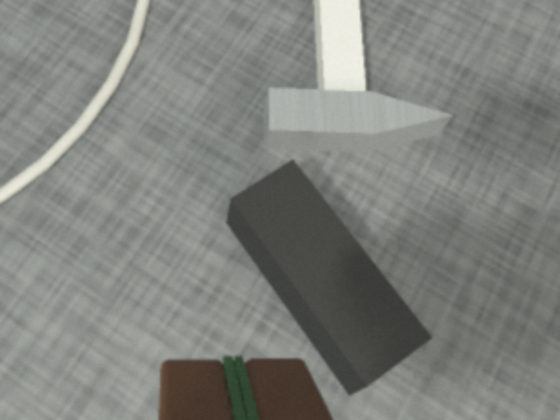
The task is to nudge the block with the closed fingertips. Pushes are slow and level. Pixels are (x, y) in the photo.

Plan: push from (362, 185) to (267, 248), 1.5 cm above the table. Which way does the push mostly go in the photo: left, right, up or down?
left

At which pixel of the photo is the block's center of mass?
(320, 275)

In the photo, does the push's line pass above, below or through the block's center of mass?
Above it

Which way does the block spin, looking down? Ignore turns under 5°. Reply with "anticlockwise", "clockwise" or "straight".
anticlockwise
